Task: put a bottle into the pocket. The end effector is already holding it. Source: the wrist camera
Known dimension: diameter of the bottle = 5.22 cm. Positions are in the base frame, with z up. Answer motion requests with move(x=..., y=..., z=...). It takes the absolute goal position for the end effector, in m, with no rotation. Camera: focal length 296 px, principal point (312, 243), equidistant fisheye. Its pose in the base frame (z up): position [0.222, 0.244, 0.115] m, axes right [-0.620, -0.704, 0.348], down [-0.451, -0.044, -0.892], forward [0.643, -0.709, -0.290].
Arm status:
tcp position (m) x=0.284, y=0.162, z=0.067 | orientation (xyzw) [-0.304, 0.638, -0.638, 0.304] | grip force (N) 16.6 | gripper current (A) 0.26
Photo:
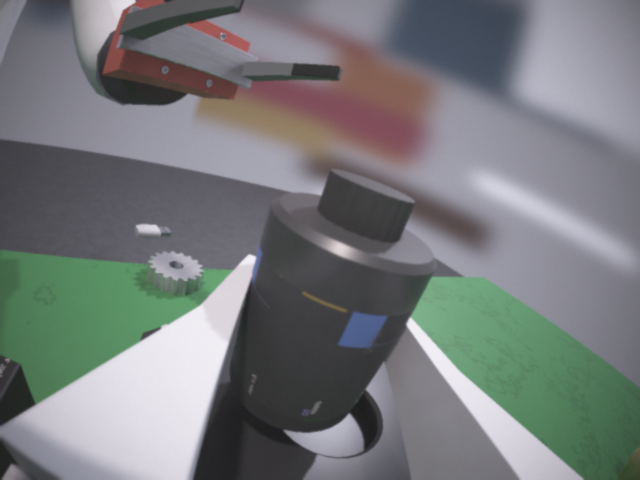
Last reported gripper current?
0.26 A
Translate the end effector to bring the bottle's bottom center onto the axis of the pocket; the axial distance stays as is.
move(x=0.273, y=0.141, z=0.067)
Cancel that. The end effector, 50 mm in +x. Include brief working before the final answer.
Now at x=0.284, y=0.162, z=0.067
Move by x=0.050, y=0.000, z=0.000
x: 0.284 + 0.050 = 0.334
y: 0.162 + 0.000 = 0.162
z: 0.067 + 0.000 = 0.067
Answer: move(x=0.334, y=0.162, z=0.067)
